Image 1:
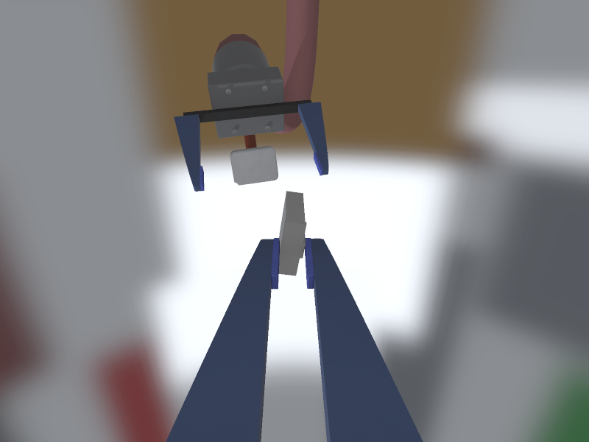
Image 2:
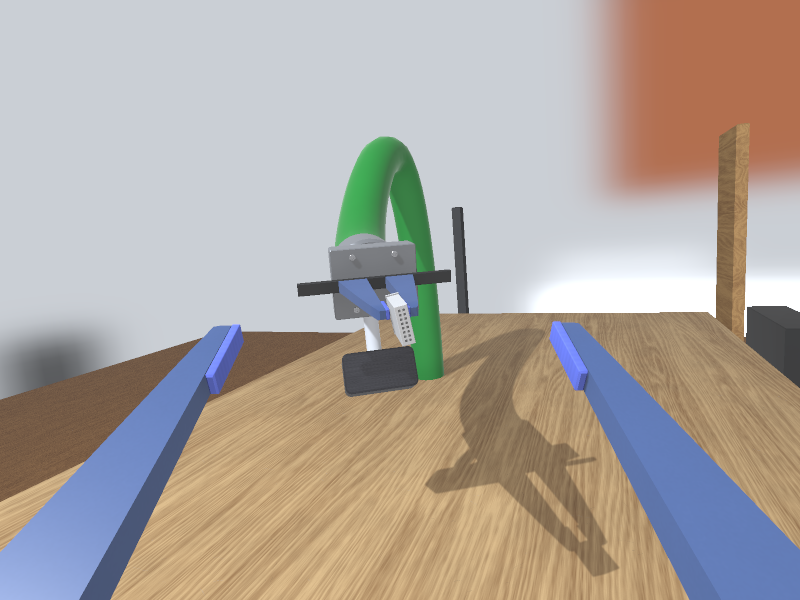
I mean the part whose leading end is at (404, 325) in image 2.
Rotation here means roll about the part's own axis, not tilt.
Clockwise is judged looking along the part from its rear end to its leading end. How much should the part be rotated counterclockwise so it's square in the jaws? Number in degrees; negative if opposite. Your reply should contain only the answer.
9

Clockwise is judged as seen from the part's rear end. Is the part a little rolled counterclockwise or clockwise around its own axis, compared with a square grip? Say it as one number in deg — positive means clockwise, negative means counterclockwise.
9

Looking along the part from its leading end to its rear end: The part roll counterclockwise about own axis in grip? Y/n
yes

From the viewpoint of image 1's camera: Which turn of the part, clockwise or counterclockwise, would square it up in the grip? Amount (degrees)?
9° counterclockwise
